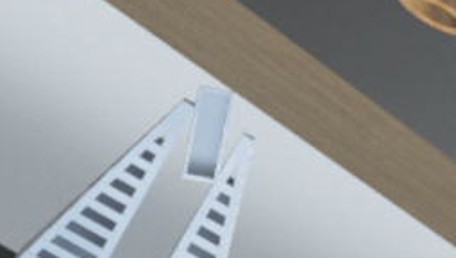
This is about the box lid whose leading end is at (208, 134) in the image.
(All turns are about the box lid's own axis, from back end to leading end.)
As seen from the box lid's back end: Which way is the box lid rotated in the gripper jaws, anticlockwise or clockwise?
Clockwise

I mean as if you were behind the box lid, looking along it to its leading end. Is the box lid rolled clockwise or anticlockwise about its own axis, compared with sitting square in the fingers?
Clockwise
